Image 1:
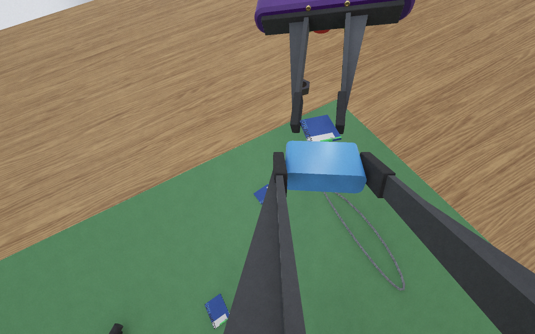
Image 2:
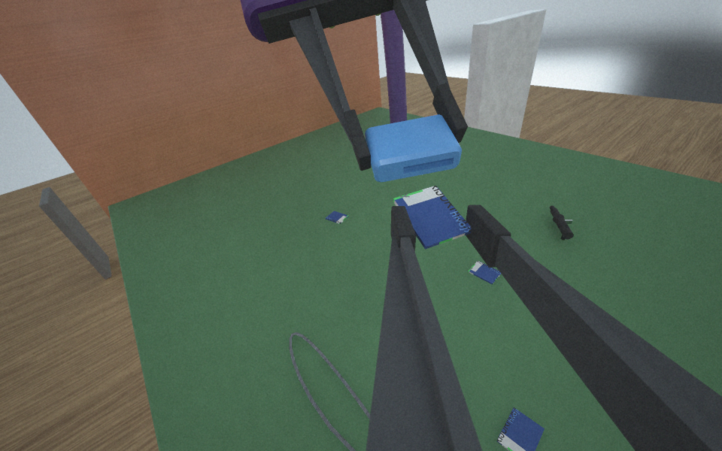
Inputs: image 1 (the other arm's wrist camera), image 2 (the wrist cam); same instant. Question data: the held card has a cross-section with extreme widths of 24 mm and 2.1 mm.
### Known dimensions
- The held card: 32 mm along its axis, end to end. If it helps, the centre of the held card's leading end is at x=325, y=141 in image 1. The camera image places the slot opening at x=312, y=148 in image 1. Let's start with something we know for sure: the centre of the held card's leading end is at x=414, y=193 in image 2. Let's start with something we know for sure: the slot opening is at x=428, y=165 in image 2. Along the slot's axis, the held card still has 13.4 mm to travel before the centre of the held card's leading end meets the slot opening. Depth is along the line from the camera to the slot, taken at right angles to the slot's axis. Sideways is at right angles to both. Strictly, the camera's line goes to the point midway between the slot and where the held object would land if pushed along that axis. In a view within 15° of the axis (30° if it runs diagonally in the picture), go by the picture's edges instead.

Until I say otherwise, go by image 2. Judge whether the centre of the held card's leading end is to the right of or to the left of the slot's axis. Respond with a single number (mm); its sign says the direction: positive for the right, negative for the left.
-11.4
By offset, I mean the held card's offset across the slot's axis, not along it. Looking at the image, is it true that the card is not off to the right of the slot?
Yes
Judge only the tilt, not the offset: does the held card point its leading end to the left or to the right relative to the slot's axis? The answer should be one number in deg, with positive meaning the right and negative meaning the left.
-13
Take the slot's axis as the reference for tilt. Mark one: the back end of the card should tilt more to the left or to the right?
left
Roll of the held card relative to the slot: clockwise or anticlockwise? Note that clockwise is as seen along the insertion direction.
Clockwise
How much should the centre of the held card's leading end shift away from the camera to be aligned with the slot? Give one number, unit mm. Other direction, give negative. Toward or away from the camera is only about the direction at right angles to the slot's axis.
-0.7
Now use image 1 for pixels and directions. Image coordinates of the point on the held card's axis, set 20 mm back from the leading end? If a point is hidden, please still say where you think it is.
x=317, y=126
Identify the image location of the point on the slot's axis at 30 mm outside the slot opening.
x=310, y=123
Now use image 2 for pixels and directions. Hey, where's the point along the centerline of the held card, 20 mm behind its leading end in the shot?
x=435, y=220
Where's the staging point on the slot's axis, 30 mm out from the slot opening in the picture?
x=447, y=207
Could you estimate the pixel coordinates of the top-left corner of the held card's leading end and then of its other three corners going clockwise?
x=393, y=198, x=435, y=185, x=435, y=188, x=392, y=201
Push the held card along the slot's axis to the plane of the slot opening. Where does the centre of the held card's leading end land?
x=408, y=175
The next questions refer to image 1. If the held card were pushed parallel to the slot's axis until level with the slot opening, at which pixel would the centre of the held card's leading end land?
x=327, y=153
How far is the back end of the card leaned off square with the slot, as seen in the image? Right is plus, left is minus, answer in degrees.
-13°
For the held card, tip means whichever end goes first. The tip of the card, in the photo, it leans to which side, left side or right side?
right
